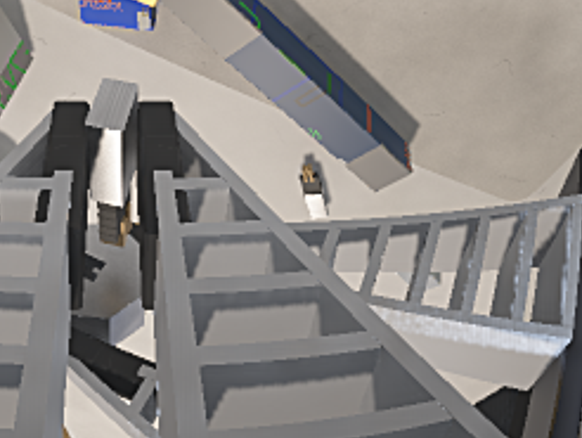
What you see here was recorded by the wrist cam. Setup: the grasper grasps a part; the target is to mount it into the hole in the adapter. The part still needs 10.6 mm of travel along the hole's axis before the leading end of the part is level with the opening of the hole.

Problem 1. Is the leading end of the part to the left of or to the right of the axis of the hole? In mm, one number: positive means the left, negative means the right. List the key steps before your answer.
Tip at (116, 235), hole at (88, 267)
Gap along the axis ≈ 10.6 mm
Pushed straight in, it lands at (116, 261)
Its miss has a component of 27.9 px to the right
Scale that way ≈ 5.02 px/mm
Offset = 27.9 / 5.02 = 5.6 mm
Final answer: -5.6
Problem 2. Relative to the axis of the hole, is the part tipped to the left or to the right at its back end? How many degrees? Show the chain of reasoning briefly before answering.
Tip at (116, 235)
30 mm back along its center line: (113, 140)
If it were straight, that would be at (114, 140)
The difference has a component of 1.0 px to the left
At about 6.42 px/mm, that's 1.0 / 6.42 = 0.2 mm
Its back end leans asin(0.2 / 30) = 0° that way
Final answer: 0°
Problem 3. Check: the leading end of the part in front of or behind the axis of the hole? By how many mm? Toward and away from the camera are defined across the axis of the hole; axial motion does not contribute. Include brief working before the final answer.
Tip at (116, 235), hole at (88, 267)
Gap along the axis ≈ 10.6 mm
Pushed straight in, it lands at (116, 261)
Its miss has a component of 4.2 px away from the viewer
Scale that way ≈ 4.26 px/mm
Offset = 4.2 / 4.26 = 1.0 mm
Final answer: 1.0 mm behind
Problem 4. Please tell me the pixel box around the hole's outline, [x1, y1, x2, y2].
[72, 252, 105, 281]
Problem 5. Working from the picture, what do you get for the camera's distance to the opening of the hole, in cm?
14.3 cm
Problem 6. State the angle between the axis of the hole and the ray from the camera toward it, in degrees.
28
